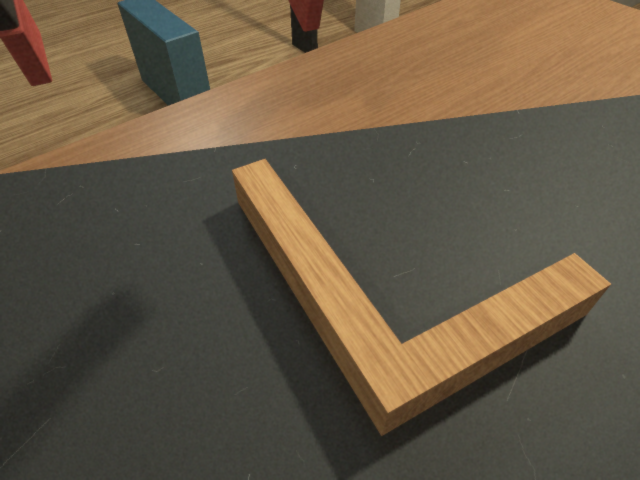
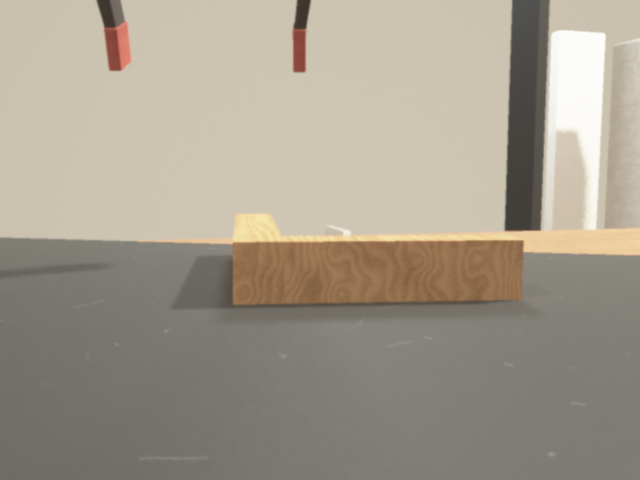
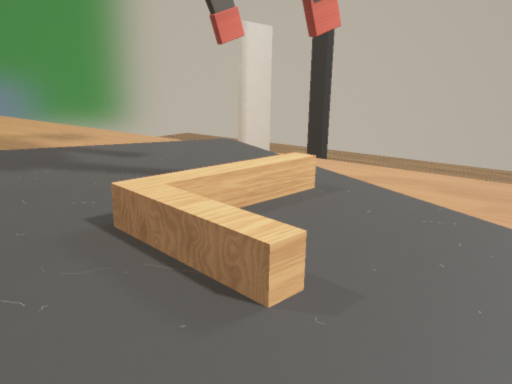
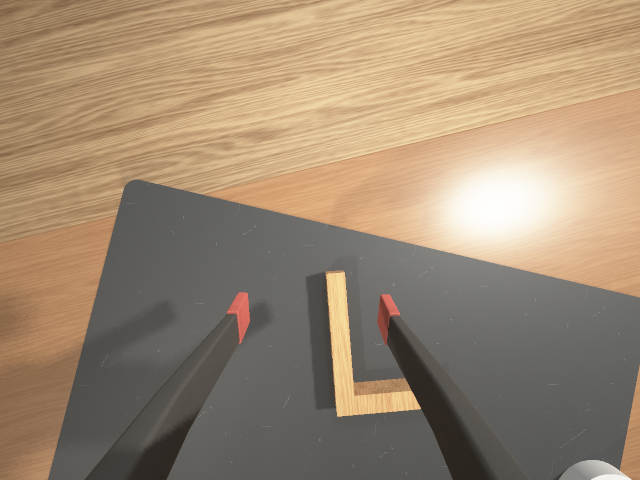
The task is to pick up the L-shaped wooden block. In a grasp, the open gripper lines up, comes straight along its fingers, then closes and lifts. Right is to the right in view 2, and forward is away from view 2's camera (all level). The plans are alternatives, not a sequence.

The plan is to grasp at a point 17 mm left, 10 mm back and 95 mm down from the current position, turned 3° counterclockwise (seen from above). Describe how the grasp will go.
A finger hits the L-shaped wooden block on the way in.

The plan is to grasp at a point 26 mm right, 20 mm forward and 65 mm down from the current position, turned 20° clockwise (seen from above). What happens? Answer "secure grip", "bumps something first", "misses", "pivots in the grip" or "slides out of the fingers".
misses

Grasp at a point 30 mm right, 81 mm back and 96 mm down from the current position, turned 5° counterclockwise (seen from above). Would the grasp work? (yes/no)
yes

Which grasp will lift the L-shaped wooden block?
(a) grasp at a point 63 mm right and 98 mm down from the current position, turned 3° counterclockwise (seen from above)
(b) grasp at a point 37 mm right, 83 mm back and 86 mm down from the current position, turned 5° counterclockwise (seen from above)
(b)

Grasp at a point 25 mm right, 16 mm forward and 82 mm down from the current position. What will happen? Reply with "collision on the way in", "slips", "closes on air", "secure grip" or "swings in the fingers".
secure grip

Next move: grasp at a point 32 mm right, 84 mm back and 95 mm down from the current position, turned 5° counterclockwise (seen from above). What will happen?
It's held firmly, and lifts cleanly.

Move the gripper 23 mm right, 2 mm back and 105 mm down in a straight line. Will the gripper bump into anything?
Yes

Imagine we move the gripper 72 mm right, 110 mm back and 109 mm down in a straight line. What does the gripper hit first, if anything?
The L-shaped wooden block
